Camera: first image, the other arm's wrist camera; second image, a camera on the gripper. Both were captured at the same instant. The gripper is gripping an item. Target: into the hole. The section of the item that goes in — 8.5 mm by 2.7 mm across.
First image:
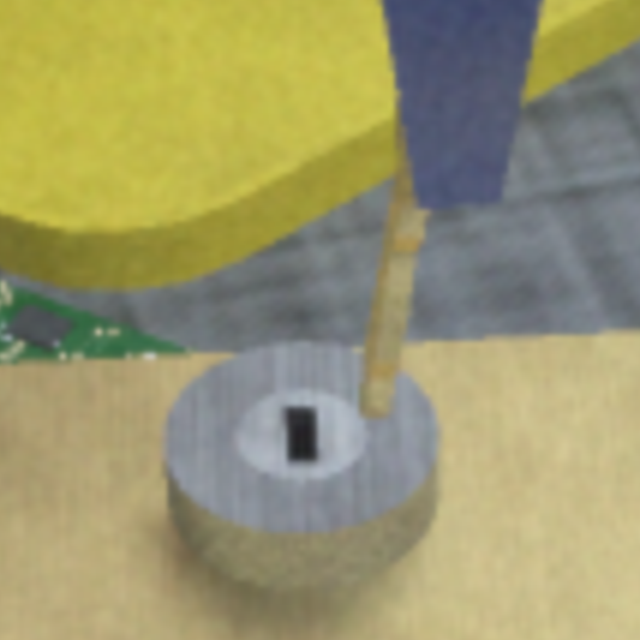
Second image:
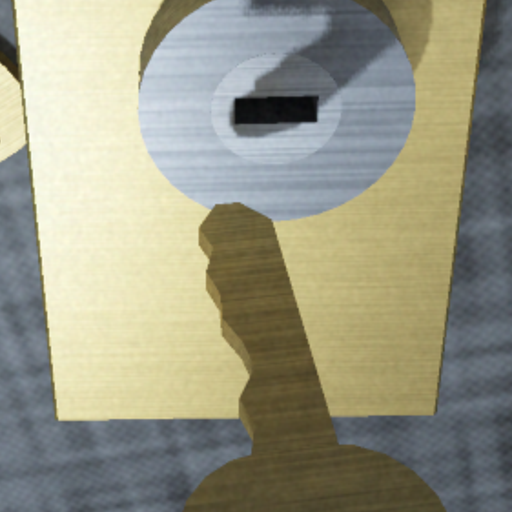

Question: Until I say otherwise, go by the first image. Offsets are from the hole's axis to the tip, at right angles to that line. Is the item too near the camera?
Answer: Yes
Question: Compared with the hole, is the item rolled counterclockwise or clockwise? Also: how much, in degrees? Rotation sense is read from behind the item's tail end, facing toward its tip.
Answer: 0 degrees
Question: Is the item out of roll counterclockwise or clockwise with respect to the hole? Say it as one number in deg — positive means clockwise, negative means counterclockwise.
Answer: 0
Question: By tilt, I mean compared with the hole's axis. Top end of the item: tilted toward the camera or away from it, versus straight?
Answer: Away
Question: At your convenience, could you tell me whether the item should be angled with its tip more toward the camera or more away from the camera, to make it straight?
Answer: Away
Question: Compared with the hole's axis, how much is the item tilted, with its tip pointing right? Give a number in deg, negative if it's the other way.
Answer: -9
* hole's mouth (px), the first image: x=301, y=434
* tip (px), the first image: x=372, y=411
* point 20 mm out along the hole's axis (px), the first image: x=296, y=298
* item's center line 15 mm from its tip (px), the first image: x=393, y=295
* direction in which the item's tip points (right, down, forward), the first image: [-0.16, 0.78, 0.61]
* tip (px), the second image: x=226, y=212
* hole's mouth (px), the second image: x=276, y=109
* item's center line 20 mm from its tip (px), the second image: x=265, y=363
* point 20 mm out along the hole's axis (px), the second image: x=294, y=218
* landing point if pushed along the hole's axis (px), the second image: x=223, y=167
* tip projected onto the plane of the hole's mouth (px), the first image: x=373, y=468
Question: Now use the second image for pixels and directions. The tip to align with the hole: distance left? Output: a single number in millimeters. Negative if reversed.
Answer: -6.7
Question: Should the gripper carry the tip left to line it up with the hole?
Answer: no
